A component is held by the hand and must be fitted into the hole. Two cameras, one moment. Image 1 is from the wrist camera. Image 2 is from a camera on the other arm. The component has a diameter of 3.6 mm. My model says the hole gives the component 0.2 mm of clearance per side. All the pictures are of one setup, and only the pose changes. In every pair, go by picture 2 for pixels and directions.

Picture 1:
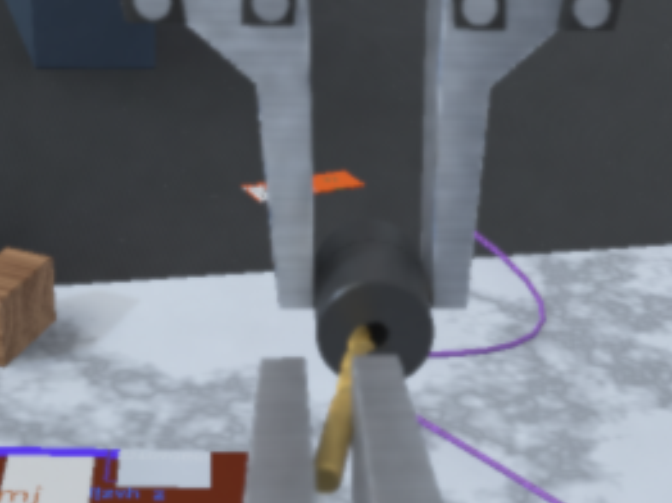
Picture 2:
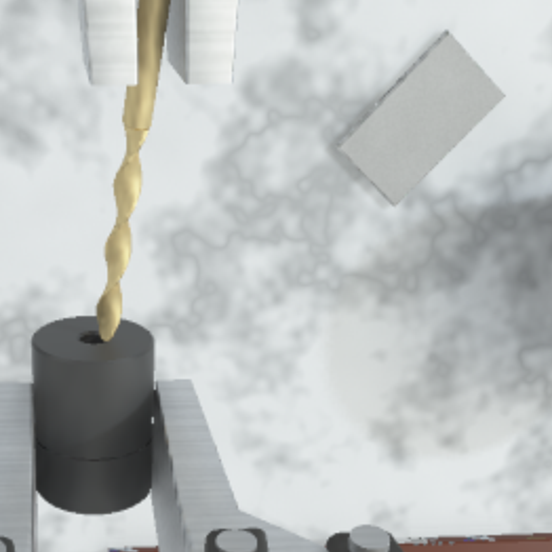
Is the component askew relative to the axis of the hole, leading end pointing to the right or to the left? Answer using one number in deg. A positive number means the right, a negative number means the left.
-7
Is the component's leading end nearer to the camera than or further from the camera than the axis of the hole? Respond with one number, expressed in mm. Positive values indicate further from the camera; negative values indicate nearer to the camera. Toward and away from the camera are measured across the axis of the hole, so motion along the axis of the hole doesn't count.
0.1
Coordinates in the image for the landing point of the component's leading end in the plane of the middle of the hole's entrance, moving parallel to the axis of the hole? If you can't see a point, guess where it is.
(105, 337)
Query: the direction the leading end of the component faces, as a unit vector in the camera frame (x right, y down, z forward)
[-0.17, 0.76, 0.63]
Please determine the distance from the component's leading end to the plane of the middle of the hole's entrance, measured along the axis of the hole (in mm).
0.5 mm

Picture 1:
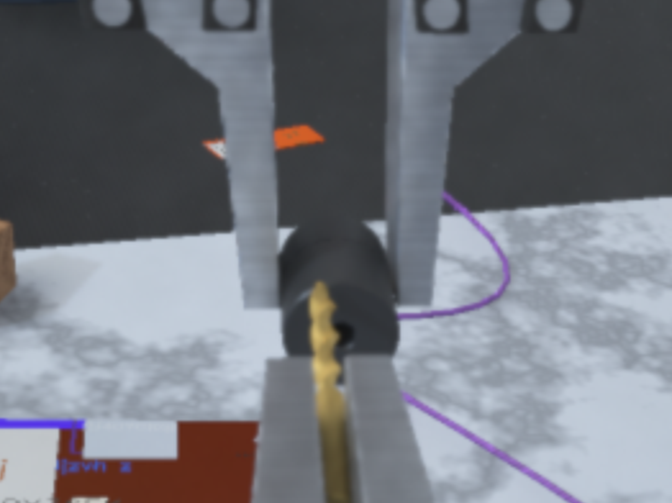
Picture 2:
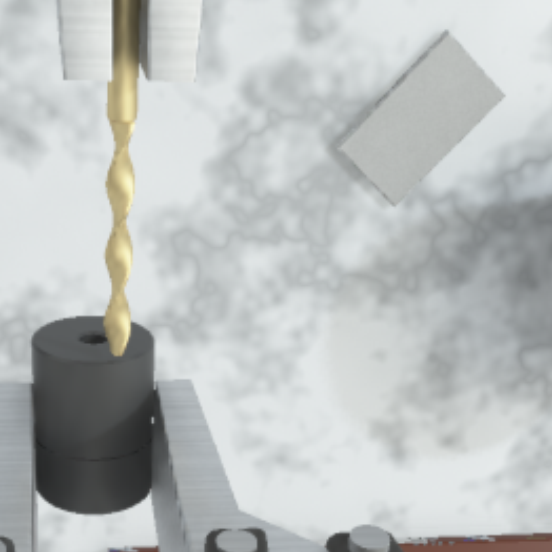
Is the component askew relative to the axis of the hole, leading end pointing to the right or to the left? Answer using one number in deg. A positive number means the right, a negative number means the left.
-1
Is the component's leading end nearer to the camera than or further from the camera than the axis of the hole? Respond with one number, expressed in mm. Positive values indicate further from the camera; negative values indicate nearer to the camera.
-7.4
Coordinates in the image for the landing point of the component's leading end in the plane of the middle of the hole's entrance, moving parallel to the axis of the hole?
(116, 359)
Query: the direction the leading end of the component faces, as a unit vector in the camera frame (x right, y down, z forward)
[-0.05, 0.84, 0.53]
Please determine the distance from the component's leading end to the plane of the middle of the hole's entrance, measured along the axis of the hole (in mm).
1.2 mm

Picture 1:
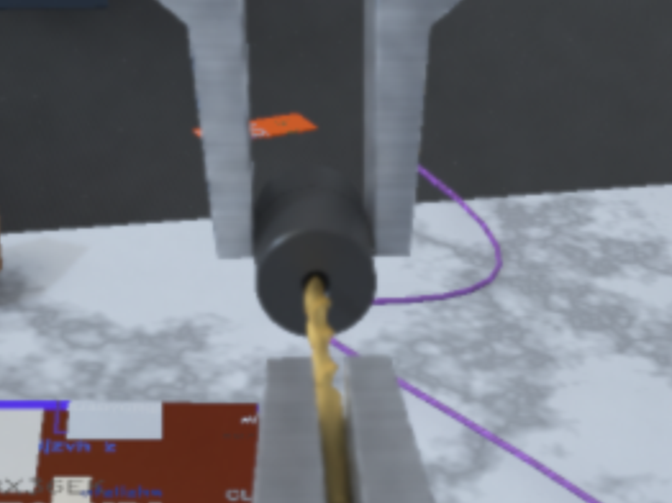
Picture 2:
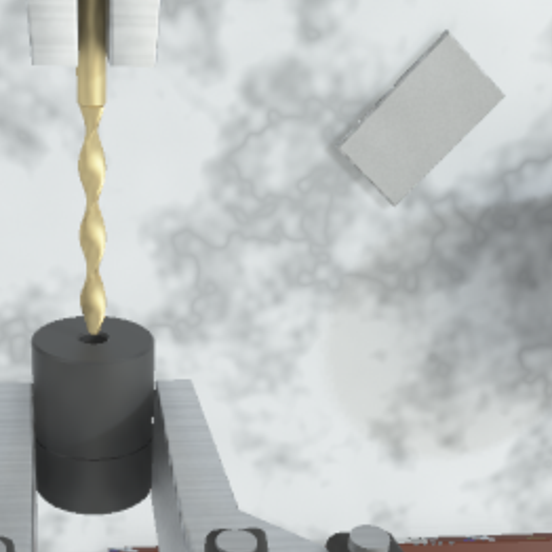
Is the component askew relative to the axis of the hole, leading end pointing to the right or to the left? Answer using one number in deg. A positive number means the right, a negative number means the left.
0
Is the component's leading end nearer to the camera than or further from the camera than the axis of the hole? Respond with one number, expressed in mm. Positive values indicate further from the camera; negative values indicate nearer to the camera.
0.0
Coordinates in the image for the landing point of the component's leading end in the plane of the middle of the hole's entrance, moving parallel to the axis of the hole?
(93, 337)
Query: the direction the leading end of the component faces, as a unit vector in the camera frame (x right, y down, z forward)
[-0.04, 0.86, 0.51]
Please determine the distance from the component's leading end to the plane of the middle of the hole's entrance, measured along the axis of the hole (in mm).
1.2 mm

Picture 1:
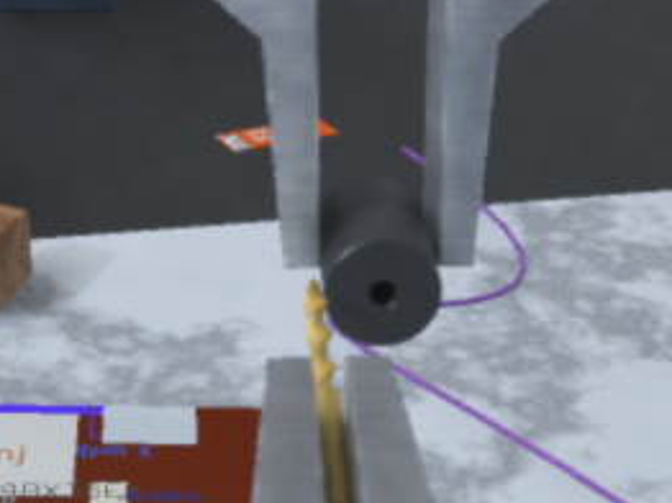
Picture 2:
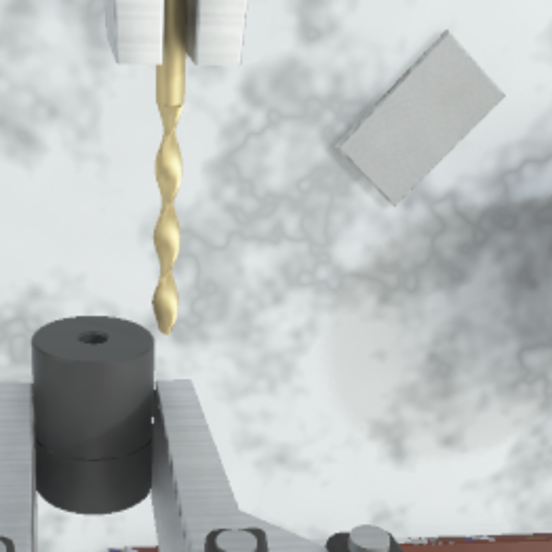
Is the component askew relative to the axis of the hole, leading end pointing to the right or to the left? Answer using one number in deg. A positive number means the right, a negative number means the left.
0
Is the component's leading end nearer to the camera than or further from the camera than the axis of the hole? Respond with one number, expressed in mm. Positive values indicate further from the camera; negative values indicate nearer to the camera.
-1.1
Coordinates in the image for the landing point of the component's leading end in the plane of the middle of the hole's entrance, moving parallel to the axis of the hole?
(164, 341)
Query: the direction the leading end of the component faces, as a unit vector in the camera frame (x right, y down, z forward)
[-0.03, 0.86, 0.51]
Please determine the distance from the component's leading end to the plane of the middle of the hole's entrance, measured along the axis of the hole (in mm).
1.8 mm

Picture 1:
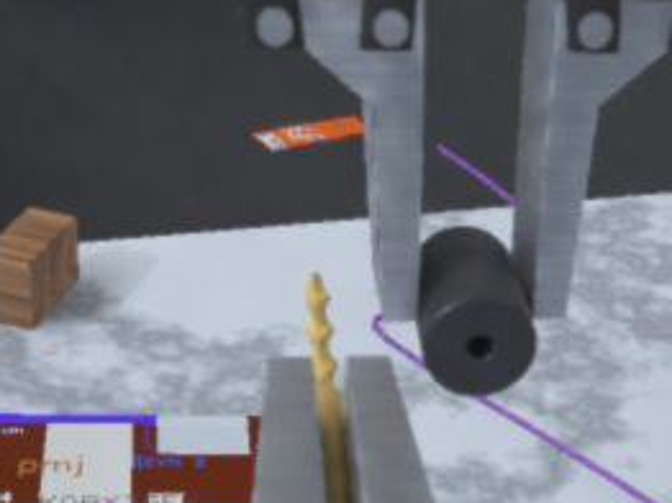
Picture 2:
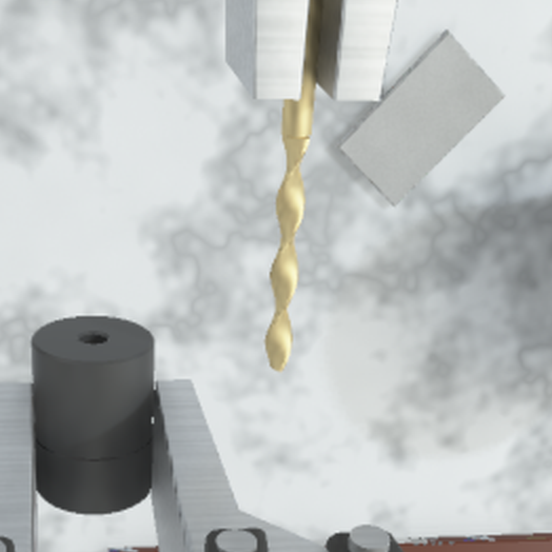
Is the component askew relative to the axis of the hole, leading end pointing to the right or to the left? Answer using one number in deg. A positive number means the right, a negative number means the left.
0
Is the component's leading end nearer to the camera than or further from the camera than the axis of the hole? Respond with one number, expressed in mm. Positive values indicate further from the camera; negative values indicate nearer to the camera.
-8.0
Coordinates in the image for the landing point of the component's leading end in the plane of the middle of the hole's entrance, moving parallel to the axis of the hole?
(276, 367)
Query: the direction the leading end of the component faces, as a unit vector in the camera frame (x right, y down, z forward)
[-0.04, 0.86, 0.51]
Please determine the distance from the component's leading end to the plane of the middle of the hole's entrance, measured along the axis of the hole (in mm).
0.2 mm

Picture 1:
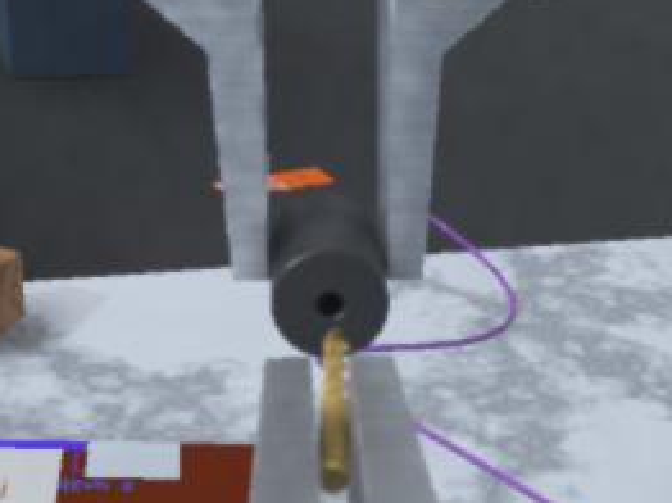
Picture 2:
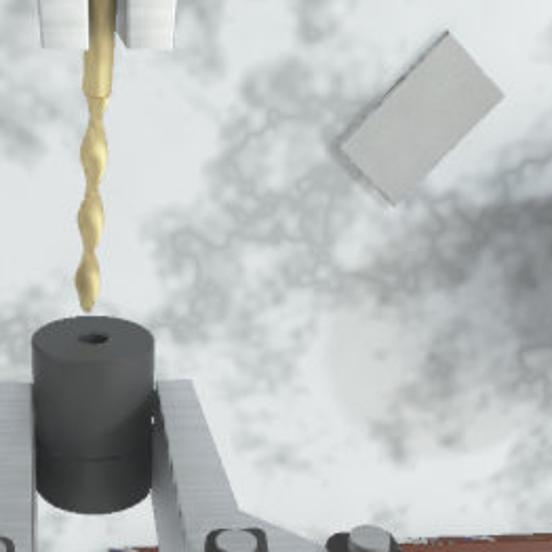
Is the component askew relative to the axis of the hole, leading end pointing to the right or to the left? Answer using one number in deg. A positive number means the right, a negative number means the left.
-3
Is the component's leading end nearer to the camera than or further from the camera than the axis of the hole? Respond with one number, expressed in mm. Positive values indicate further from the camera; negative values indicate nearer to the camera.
3.6
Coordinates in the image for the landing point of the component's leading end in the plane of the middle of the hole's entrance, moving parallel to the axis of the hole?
(86, 327)
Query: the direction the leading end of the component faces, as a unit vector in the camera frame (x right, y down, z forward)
[-0.10, 0.76, 0.64]
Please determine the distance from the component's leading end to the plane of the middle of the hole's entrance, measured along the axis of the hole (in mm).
3.3 mm
